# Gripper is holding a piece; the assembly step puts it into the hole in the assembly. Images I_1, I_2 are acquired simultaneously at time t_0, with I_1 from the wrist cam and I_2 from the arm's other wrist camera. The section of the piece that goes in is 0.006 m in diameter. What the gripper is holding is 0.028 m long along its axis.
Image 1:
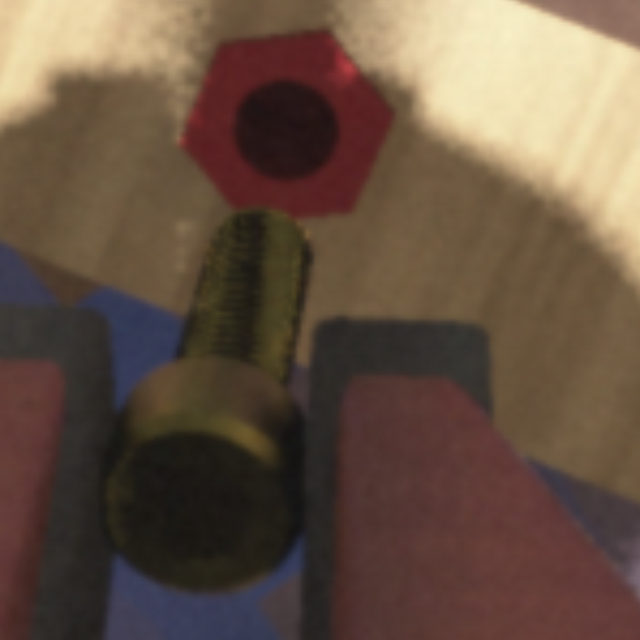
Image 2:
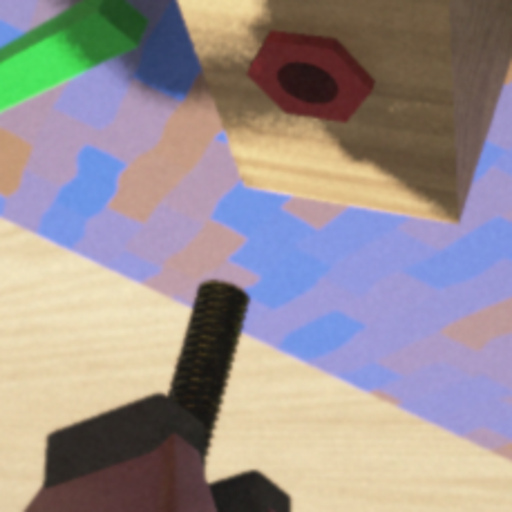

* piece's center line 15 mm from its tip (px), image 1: (231, 373)
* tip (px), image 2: (224, 292)
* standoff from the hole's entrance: 27 mm
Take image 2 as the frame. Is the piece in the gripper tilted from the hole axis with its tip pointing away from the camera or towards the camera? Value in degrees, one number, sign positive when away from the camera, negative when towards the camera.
+1.6
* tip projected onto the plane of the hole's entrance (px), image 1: (285, 122)
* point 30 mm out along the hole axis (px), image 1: (257, 280)
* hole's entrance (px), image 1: (285, 130)
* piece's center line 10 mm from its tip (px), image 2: (200, 377)
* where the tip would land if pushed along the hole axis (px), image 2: (303, 84)
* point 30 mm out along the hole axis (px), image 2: (219, 317)
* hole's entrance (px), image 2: (307, 83)
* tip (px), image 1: (261, 252)
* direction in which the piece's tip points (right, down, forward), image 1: [0.17, -0.31, 0.93]
